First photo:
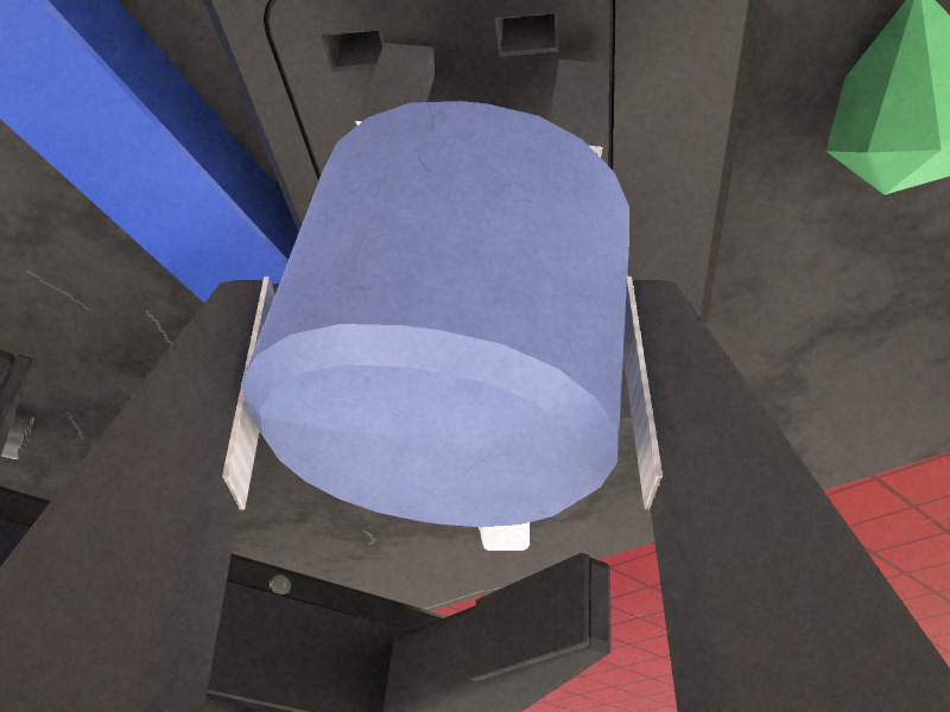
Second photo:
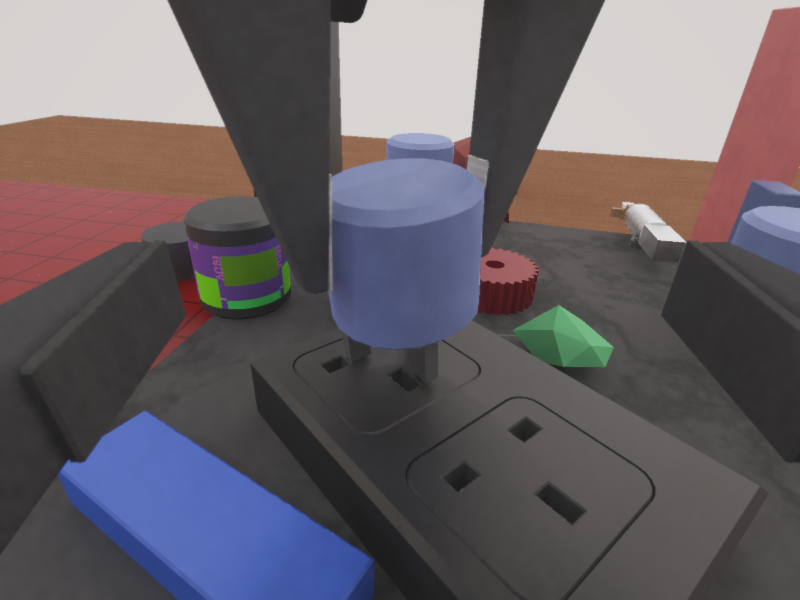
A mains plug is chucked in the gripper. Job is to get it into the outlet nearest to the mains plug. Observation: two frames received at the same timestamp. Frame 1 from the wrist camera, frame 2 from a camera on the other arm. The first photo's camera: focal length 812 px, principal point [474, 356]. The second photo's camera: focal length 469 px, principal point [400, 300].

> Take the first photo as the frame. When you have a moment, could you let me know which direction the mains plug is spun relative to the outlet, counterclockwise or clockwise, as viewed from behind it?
Clockwise

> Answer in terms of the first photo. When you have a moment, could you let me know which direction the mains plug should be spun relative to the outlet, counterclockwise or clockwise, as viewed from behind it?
Counterclockwise

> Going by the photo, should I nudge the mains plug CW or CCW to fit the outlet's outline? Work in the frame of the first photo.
Nudge it 8° CCW.

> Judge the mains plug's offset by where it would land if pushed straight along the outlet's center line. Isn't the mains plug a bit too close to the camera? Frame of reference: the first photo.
No

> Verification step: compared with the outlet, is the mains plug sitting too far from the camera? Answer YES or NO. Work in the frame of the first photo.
YES

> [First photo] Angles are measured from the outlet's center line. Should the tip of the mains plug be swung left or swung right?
It should be swung left.

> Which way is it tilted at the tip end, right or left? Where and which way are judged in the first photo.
right

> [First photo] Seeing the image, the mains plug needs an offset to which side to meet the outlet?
The left

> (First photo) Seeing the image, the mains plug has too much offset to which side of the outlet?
The right
